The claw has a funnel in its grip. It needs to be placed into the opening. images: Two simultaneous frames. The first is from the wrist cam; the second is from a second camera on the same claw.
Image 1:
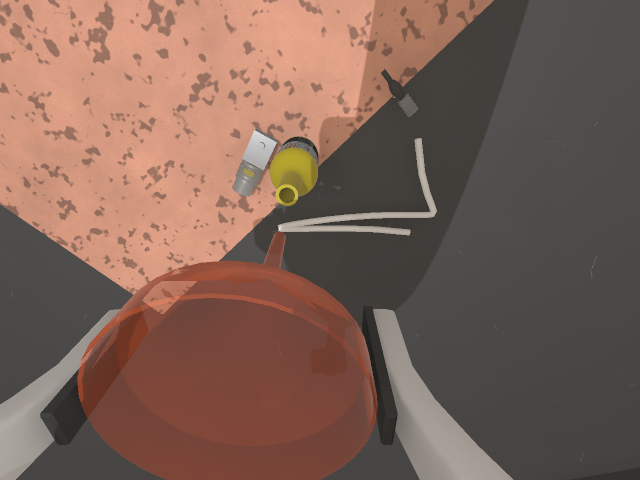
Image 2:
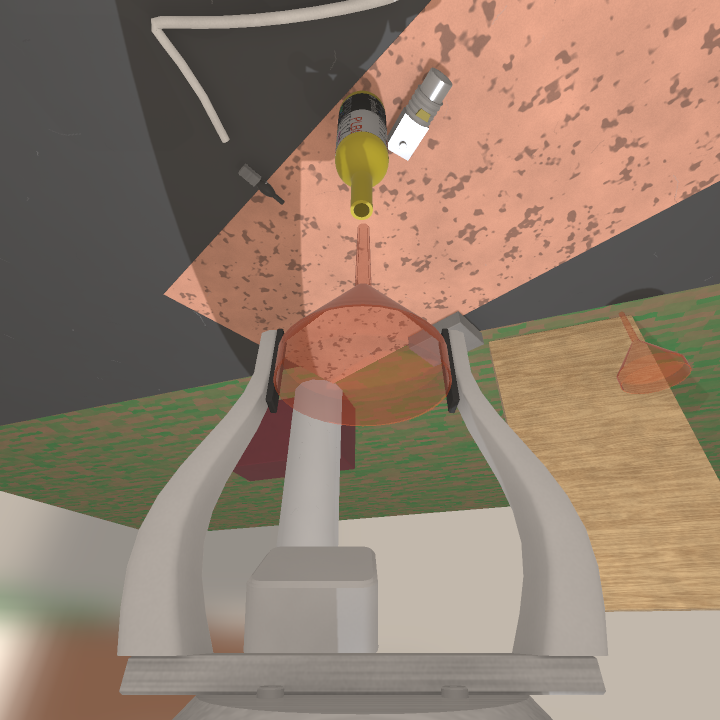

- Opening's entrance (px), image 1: (286, 195)
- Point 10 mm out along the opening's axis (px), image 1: (284, 202)
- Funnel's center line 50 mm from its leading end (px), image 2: (362, 317)
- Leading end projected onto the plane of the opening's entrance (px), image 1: (286, 213)
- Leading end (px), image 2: (363, 228)
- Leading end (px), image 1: (279, 236)
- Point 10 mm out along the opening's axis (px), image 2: (361, 222)
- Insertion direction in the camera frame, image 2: [0.00, -0.81, 0.58]
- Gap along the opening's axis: 27.2 mm
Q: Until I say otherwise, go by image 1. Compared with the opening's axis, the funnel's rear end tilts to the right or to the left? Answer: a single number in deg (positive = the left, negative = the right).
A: 0
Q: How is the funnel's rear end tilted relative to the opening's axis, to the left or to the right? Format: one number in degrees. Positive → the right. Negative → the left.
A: 0
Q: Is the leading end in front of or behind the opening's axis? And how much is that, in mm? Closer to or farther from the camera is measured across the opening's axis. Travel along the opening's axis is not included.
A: Behind, 9.3 mm
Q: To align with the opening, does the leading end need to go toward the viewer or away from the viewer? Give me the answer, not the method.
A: Toward
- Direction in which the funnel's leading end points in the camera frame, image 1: [0.00, -0.43, 0.90]
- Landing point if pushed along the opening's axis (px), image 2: (363, 192)
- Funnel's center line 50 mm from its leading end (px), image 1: (258, 313)
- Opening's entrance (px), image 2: (361, 210)
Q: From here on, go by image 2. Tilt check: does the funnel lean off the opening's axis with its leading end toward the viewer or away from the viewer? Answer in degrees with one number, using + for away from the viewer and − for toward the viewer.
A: 0
